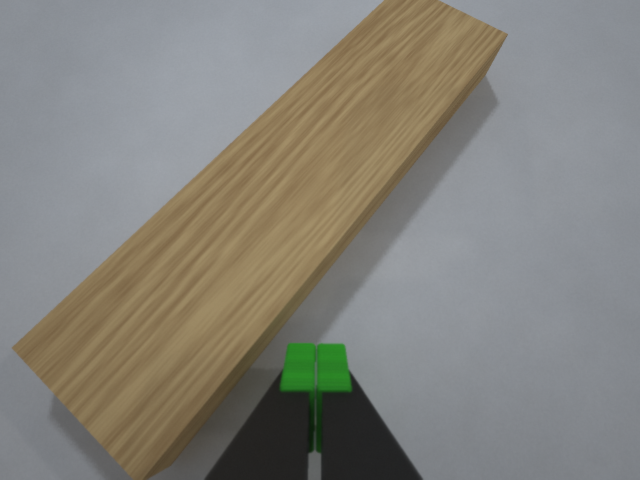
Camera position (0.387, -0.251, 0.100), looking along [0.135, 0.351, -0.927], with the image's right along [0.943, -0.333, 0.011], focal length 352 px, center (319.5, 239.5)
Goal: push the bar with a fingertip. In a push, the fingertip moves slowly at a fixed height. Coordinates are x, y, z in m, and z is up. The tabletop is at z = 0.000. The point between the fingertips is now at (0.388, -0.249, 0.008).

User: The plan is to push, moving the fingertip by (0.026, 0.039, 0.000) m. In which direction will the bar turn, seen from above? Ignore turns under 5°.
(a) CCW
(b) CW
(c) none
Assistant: c
